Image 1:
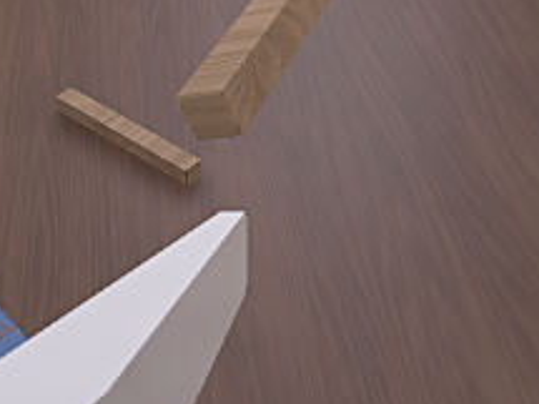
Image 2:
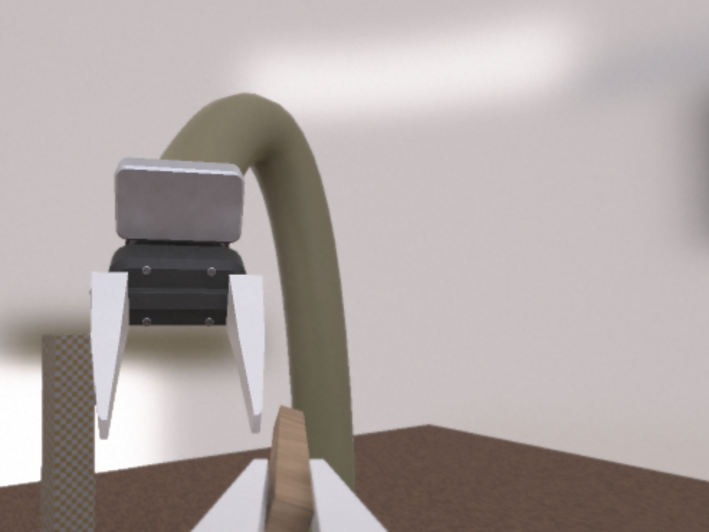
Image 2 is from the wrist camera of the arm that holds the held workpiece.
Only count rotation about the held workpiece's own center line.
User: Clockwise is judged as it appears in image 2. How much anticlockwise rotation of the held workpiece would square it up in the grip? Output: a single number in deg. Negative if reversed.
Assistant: 18
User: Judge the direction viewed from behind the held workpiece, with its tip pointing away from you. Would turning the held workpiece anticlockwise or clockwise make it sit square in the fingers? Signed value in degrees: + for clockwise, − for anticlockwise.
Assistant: -18
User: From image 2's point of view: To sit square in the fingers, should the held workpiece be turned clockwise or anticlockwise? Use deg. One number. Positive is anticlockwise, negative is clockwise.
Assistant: 18
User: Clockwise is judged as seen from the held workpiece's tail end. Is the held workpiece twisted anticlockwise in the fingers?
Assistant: No
